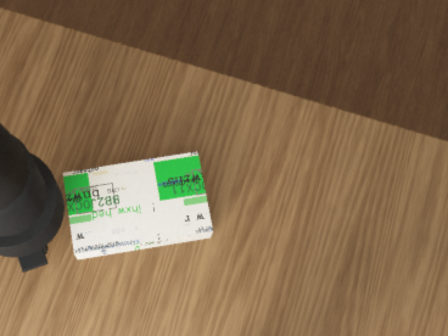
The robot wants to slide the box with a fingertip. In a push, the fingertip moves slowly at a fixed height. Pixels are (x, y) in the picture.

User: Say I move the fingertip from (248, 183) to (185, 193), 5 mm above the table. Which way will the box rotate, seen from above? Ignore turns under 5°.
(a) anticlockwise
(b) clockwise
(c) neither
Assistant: c
